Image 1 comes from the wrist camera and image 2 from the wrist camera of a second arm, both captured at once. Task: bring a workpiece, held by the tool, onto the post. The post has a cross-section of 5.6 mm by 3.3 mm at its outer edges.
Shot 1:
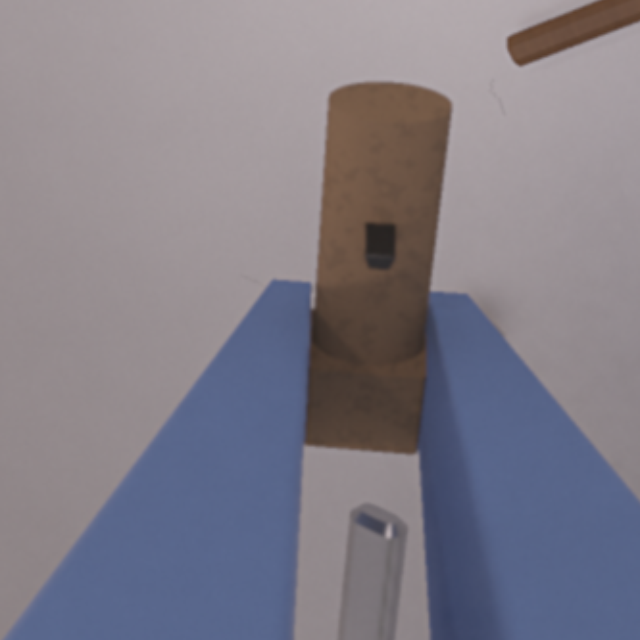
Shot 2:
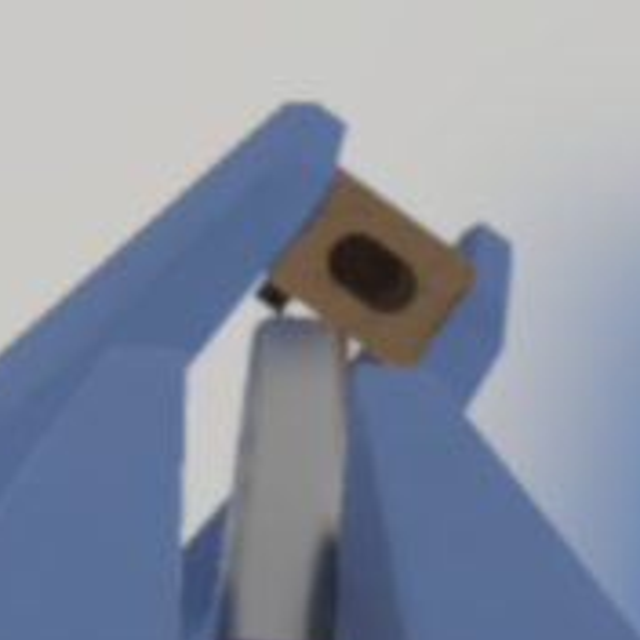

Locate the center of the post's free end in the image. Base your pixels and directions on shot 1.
x=379, y=513
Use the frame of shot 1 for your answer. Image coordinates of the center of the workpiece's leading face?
x=360, y=420
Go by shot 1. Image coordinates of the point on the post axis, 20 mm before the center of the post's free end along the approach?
x=401, y=317
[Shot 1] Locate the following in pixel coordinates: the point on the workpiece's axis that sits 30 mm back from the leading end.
x=385, y=156
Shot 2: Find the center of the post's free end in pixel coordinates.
x=300, y=338
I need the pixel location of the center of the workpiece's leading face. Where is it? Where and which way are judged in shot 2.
x=372, y=273
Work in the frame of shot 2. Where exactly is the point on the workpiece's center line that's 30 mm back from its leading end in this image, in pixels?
x=318, y=216
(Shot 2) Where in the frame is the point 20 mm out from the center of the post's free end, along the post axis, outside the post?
x=311, y=224
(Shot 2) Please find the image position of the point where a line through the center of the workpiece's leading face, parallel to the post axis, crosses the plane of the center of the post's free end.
x=371, y=317
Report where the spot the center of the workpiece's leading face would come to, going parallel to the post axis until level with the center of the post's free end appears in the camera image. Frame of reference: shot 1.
x=353, y=488
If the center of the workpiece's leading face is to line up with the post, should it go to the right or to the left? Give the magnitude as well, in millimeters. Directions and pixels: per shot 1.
Right, 2.6 mm
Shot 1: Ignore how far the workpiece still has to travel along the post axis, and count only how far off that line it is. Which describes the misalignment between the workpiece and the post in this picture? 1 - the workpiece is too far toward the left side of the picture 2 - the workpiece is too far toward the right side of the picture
1
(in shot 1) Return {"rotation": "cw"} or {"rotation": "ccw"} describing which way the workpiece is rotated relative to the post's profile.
{"rotation": "ccw"}
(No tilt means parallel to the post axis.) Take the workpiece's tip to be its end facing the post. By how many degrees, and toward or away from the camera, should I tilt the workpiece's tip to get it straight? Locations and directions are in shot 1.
14.4 degrees, toward the camera.
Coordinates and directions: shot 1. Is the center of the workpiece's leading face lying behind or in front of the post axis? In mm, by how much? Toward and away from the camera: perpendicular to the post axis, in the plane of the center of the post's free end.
Behind, 3.3 mm
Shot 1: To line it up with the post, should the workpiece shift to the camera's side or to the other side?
the camera's side
